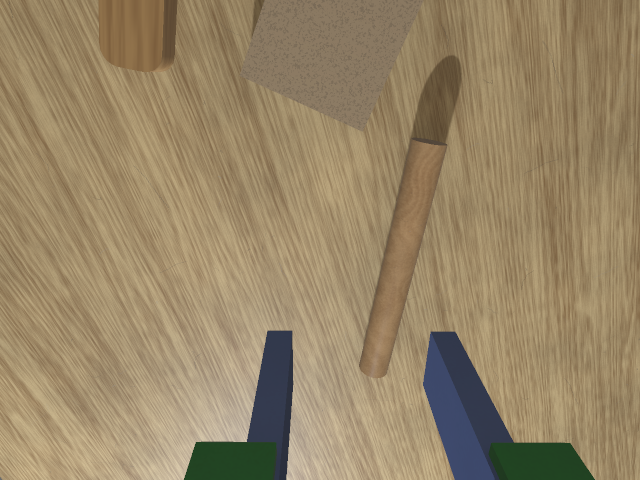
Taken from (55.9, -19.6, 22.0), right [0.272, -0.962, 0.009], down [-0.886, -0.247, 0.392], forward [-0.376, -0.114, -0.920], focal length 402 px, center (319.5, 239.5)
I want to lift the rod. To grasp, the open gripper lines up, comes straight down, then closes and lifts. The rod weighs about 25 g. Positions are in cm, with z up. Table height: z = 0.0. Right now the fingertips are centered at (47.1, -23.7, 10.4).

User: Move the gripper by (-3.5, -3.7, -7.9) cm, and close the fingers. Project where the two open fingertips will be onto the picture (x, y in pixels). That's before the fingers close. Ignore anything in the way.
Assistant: (347, 328) and (429, 329)

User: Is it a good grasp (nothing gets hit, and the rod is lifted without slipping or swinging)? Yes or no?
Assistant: No
